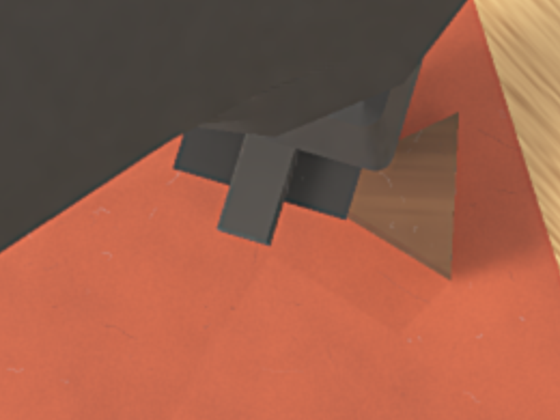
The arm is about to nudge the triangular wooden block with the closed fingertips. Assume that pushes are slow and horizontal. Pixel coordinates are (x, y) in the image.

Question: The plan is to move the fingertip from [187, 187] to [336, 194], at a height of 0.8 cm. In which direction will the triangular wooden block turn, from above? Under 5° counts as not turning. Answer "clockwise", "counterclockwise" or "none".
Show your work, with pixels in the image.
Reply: In the image, it goes mostly right.
The center of mass is at [406, 195].
The push's line passes through the center of mass.
Pushing right, through the center of mass, slides it with almost no turn.
Answer: none
